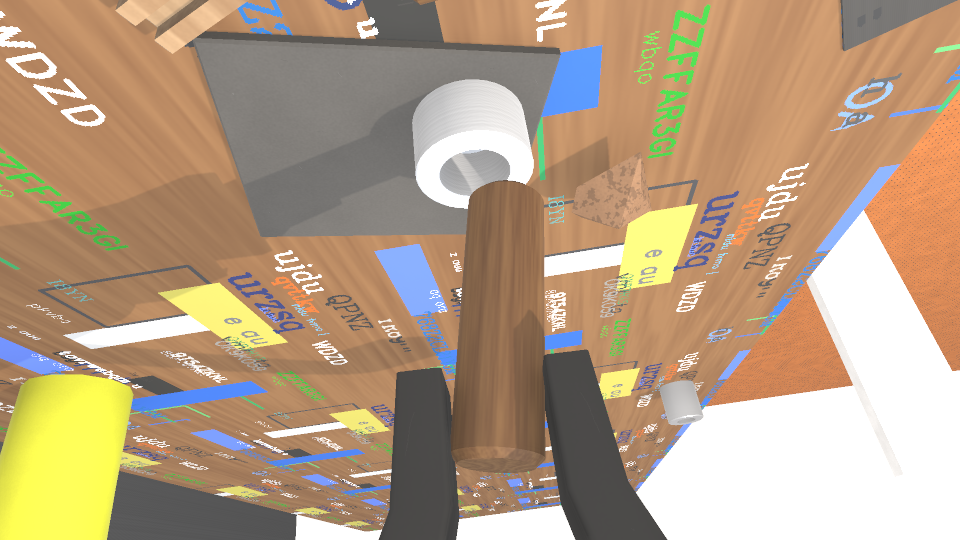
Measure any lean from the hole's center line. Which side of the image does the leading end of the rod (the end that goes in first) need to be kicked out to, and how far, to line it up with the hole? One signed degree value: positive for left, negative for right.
9°
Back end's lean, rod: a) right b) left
b
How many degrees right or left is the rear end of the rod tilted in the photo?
9° left.
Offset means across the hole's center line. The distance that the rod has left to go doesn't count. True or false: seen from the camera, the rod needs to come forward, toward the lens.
False
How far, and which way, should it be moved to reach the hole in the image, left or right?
7.3 mm left
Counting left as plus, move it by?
7.3 mm
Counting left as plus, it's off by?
-7.3 mm
